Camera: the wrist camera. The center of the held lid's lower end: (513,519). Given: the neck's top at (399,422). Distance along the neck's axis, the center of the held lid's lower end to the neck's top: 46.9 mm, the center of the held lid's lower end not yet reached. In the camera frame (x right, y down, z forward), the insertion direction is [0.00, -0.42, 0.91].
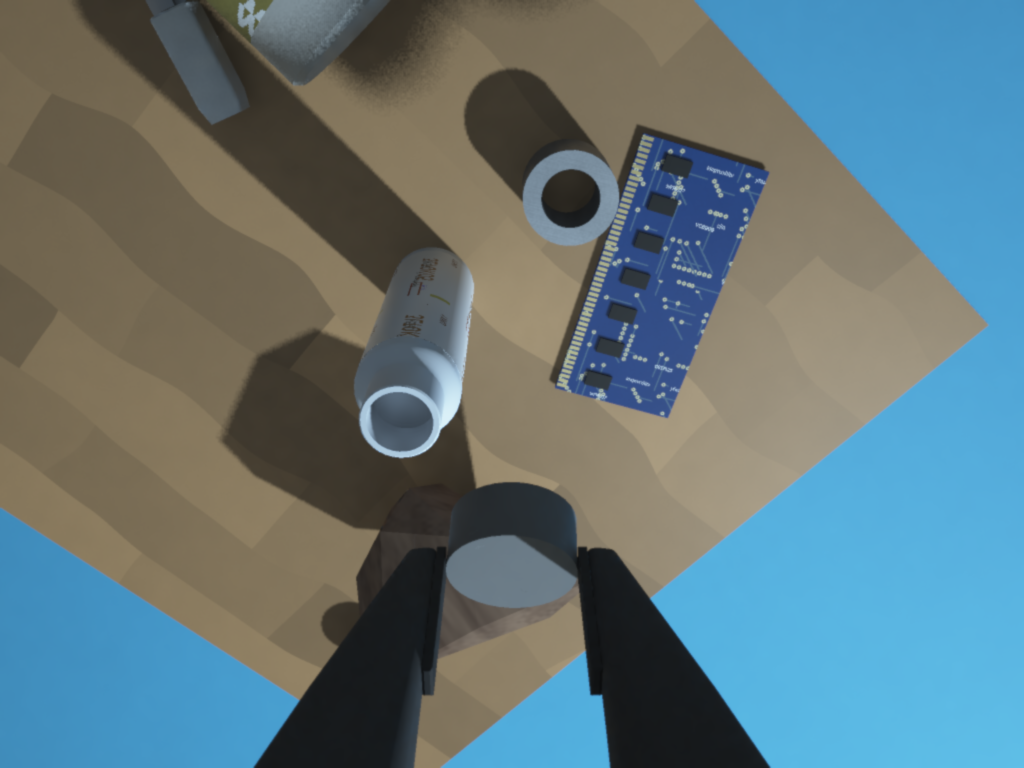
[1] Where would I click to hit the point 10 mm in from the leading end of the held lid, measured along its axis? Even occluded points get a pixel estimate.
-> (512,560)
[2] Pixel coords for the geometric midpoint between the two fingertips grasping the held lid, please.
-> (512,557)
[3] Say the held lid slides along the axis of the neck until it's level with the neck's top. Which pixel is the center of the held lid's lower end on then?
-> (513,417)
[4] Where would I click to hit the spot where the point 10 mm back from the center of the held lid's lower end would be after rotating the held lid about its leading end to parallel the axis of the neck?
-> (513,548)
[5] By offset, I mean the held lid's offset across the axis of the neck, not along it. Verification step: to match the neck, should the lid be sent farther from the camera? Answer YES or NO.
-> YES
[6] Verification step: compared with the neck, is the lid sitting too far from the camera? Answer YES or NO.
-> NO
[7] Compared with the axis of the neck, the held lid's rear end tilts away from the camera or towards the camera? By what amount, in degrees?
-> 21° away
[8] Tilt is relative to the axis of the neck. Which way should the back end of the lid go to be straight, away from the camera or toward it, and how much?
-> Toward the camera, 21 degrees.
